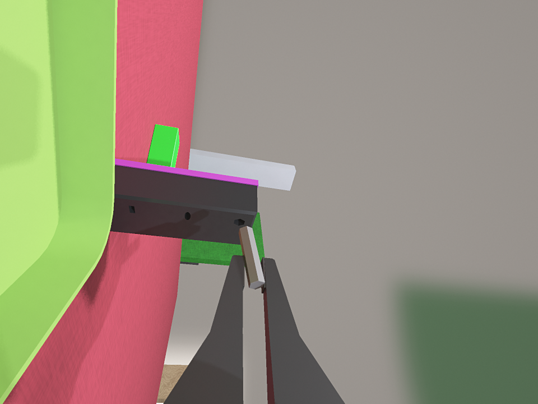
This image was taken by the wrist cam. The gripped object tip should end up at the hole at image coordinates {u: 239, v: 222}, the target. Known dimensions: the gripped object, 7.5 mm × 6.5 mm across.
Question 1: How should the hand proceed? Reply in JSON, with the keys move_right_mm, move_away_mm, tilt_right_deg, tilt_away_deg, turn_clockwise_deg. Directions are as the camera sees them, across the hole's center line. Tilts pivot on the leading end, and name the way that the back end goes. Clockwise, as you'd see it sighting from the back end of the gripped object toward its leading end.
{"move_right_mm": -3.6, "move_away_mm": 30.0, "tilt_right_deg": -10, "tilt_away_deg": 5, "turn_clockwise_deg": 0}
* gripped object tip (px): [245, 230]
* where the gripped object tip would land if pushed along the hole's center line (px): [246, 191]
